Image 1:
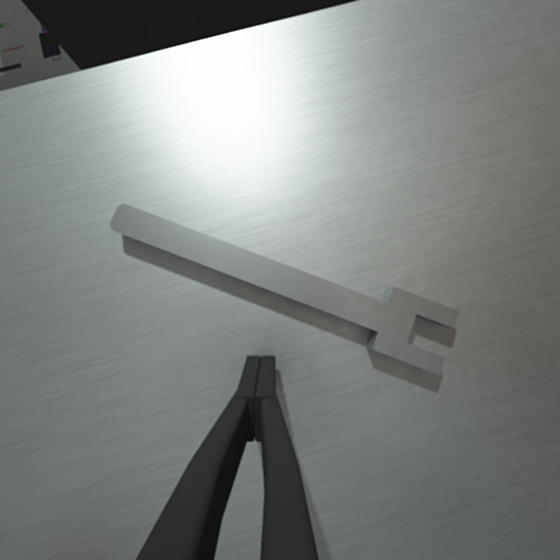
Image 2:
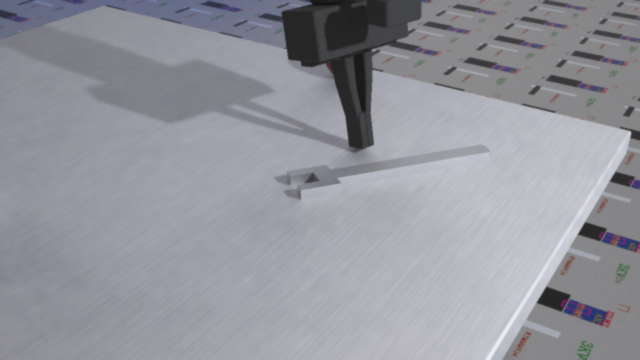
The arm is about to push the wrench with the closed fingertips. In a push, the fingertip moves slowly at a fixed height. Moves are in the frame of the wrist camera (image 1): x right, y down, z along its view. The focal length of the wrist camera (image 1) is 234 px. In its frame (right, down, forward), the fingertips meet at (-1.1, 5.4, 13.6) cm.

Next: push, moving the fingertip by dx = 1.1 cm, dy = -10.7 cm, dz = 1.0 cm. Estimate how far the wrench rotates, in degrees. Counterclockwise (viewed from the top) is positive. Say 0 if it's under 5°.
-32

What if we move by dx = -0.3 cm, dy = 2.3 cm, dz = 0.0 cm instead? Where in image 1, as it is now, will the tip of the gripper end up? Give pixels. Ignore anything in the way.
(255, 413)
